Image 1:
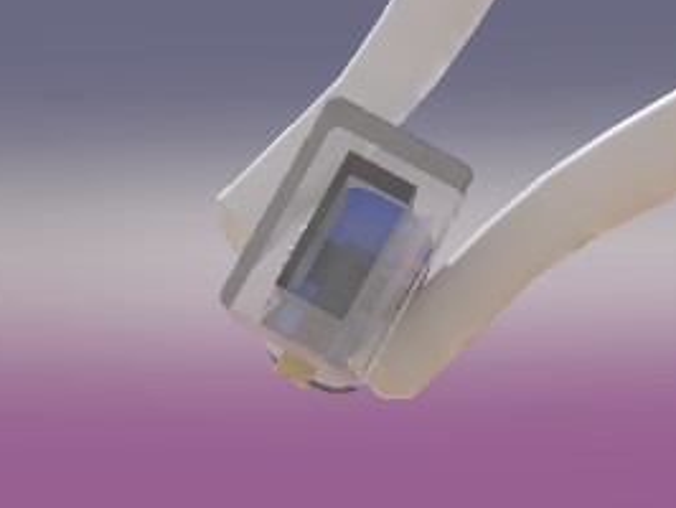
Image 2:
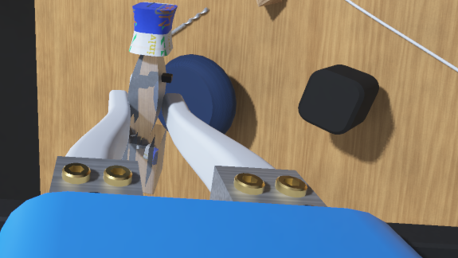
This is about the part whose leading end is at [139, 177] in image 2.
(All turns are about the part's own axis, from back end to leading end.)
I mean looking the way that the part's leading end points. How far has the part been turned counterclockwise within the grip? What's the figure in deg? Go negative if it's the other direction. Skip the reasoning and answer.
-16
